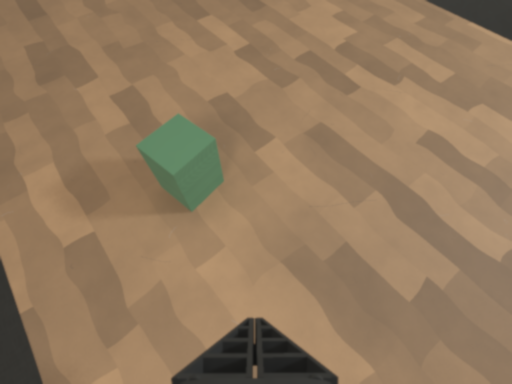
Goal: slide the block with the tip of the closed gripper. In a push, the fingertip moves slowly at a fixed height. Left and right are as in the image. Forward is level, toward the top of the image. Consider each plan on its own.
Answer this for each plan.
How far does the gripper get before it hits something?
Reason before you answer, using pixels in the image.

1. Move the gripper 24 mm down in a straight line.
Path of the gripper's tip: (254, 330) to (254, 330)
Height above the table: 84 mm to 60 mm
Nothing is in the way.
Answer: All the way

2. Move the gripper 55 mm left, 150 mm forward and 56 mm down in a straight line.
Path of the gripper's tip: (254, 330) to (198, 153)
Height above the table: 84 mm to 28 mm
After 128 mm, a finger hits the block at (182, 166).
Answer: About 128 mm

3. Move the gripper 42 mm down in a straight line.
Path of the gripper's tip: (254, 330) to (254, 331)
Height above the table: 84 mm to 42 mm
Nothing is in the way.
Answer: All the way
